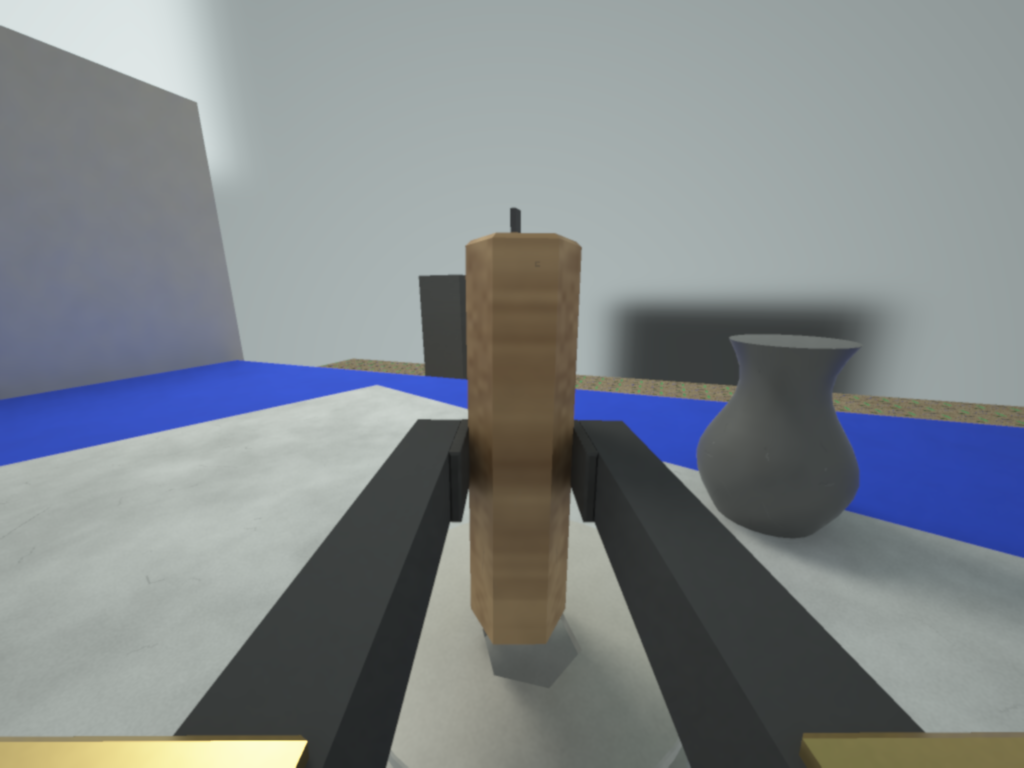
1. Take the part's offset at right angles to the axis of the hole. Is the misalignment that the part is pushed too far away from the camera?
Yes
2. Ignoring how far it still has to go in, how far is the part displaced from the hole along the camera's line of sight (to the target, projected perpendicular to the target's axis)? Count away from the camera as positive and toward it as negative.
+2.8 mm
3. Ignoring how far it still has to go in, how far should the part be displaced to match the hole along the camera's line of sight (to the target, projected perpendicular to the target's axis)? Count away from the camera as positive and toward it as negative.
-2.8 mm
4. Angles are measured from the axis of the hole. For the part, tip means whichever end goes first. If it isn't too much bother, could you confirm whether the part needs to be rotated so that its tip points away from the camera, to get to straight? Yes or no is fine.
Yes
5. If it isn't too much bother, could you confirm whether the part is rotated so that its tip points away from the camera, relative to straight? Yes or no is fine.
No
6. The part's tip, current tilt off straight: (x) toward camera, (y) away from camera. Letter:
x
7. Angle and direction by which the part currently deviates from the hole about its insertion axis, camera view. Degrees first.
14° counterclockwise
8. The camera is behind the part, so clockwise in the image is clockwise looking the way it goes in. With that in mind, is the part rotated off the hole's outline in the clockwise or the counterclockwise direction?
It's rotated off in the counterclockwise direction.
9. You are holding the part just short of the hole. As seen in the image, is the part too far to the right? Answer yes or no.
No
